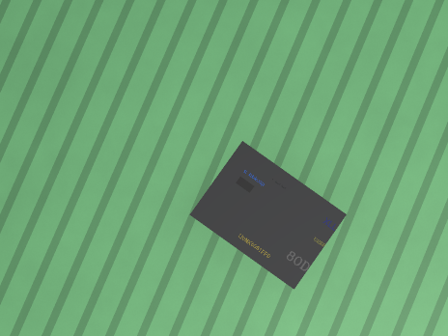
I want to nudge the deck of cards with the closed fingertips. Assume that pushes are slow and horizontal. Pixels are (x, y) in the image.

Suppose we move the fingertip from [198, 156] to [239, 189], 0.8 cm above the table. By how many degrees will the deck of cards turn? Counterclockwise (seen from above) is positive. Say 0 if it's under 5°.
0
